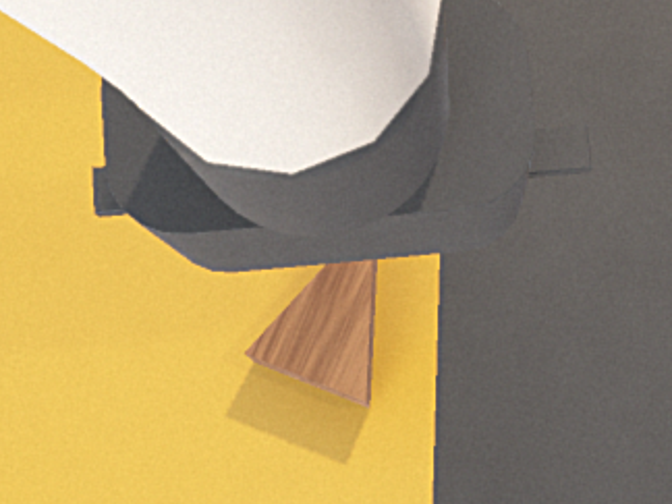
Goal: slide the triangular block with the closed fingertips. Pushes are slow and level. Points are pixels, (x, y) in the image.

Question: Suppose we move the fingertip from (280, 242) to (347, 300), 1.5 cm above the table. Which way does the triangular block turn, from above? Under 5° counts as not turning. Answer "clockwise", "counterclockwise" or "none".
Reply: clockwise
